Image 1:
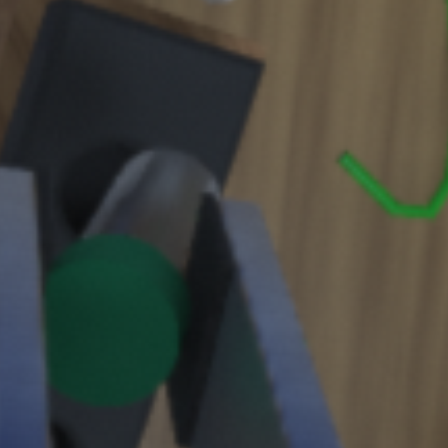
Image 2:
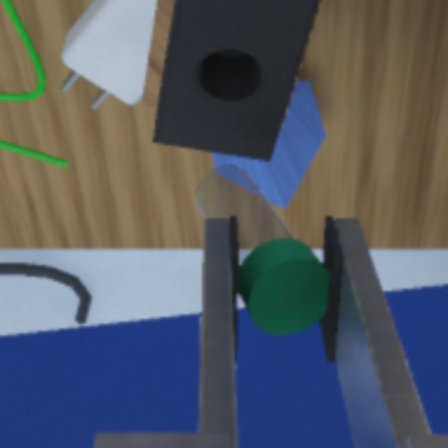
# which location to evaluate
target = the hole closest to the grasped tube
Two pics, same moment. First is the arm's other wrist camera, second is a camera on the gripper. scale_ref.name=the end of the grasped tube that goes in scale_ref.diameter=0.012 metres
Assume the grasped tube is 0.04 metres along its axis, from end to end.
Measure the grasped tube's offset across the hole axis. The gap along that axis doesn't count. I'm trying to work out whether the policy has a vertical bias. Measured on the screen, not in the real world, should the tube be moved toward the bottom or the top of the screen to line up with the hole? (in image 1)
Bottom
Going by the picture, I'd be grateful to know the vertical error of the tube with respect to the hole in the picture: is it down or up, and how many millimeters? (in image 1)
Up, 2.1 mm
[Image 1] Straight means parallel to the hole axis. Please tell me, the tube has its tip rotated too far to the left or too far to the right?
Too far to the right.
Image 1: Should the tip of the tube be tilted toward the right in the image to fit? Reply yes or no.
no
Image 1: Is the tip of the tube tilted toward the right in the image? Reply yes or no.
yes
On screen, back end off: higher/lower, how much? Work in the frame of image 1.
Lower, 14°
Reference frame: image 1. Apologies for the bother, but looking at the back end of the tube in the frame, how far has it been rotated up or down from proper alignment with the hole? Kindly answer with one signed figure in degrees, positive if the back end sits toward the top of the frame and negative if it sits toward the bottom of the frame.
-14°
